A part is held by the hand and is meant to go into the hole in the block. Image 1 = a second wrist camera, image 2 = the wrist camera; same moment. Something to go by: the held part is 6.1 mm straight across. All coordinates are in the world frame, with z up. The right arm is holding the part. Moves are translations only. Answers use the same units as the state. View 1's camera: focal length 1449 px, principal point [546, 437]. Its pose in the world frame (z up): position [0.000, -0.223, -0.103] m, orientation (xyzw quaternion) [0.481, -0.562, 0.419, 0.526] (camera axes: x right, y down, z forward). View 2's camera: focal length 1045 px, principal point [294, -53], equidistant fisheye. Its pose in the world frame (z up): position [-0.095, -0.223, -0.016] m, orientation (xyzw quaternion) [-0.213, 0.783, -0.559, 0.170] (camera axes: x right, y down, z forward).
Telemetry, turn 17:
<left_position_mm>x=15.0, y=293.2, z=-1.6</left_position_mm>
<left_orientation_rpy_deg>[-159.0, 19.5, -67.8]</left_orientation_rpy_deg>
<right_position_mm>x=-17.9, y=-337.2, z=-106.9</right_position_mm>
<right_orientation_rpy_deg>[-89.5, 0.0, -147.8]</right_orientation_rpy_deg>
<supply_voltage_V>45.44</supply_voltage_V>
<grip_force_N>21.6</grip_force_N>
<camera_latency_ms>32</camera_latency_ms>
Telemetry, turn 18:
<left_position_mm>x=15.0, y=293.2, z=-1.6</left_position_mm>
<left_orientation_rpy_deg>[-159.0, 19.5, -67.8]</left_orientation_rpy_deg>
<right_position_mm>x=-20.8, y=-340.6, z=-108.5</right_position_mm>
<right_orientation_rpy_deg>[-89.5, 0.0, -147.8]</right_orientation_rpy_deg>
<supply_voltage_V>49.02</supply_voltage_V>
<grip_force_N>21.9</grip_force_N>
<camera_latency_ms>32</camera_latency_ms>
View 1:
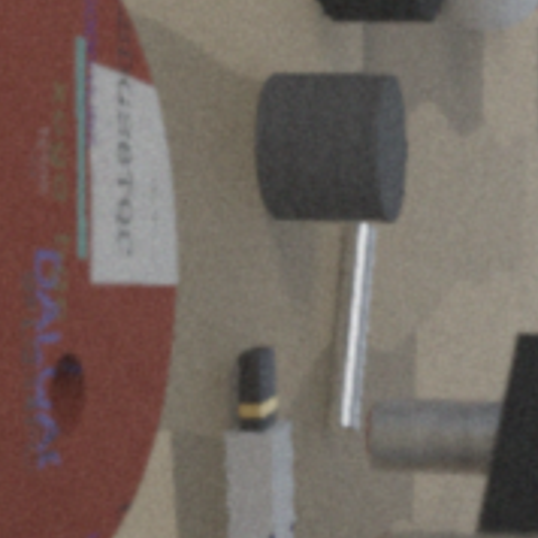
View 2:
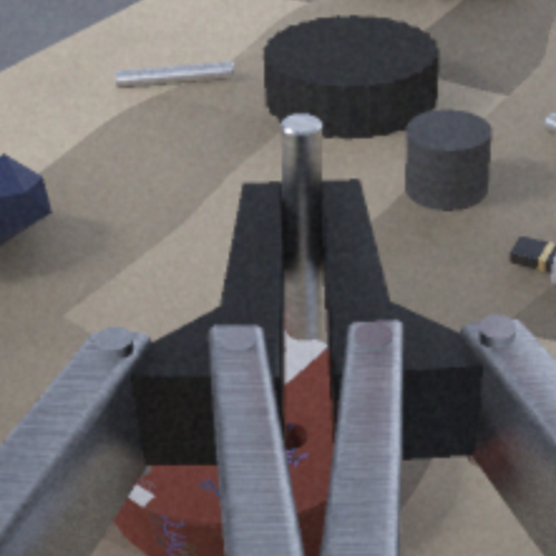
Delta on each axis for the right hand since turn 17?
x=-2.9, y=-3.4, z=-1.6

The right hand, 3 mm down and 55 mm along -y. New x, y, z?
x=-20.8, y=-395.6, z=-111.5

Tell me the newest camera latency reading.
32 ms
